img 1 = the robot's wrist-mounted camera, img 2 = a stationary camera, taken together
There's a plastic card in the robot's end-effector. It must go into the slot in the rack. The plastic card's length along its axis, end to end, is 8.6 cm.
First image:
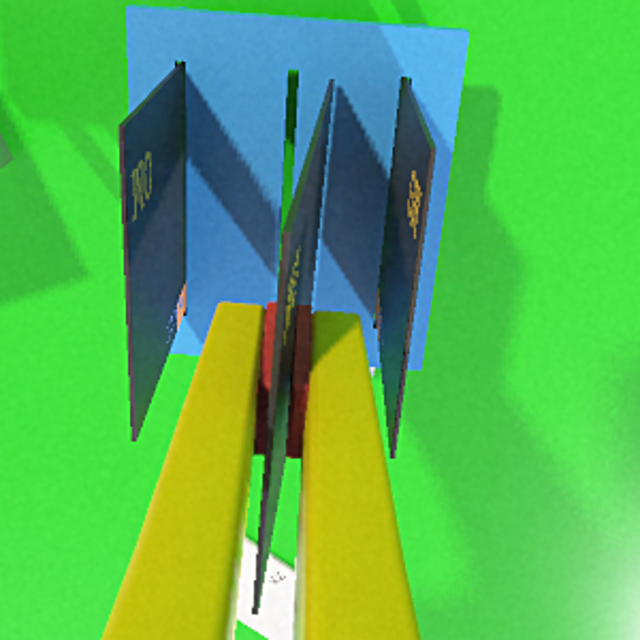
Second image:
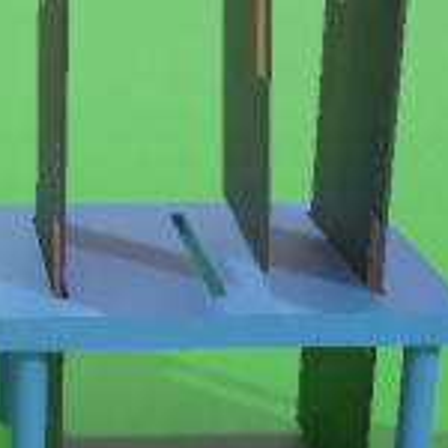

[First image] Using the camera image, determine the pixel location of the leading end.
[319, 211]
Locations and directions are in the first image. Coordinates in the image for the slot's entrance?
[286, 204]
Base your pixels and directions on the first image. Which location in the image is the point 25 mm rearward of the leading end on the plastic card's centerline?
[309, 256]
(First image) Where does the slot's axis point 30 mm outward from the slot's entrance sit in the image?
[277, 257]
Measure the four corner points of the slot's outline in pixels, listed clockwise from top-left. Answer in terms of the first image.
[287, 69], [299, 70], [285, 321], [275, 320]
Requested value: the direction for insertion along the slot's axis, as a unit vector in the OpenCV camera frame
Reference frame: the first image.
[0.02, -0.46, 0.89]
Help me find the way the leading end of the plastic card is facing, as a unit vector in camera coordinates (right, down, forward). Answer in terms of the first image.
[0.07, -0.46, 0.89]
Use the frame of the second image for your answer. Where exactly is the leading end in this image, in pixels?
[243, 230]
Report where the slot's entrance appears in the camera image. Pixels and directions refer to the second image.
[196, 252]
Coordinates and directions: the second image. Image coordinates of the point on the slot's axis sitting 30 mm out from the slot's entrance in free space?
[206, 38]
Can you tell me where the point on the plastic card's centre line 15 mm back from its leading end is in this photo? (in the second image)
[244, 126]
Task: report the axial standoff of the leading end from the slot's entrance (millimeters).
3.0 mm
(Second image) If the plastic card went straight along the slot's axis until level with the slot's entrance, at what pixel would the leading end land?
[242, 251]
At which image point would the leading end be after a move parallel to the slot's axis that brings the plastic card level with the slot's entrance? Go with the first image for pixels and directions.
[319, 207]
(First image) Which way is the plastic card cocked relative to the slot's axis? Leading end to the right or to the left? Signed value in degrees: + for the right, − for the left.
3
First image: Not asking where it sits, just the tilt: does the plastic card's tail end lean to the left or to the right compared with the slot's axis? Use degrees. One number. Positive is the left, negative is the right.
3
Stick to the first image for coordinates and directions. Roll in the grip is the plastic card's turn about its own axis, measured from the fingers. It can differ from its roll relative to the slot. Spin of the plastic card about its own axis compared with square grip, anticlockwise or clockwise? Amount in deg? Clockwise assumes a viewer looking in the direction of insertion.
0°
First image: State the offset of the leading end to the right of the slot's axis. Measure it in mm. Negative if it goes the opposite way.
7.0
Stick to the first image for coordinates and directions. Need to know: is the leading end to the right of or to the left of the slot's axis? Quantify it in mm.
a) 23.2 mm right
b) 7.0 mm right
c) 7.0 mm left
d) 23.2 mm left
b
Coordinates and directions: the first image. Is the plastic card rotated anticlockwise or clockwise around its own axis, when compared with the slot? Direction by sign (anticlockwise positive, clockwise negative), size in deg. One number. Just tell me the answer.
-2
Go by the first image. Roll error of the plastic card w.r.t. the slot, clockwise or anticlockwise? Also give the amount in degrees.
clockwise, 2°
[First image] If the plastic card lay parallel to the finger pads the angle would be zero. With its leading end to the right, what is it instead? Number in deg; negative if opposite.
4
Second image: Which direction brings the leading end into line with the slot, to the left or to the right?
left
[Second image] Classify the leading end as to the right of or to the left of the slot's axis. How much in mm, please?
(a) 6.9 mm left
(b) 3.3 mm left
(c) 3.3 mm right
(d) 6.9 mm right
d
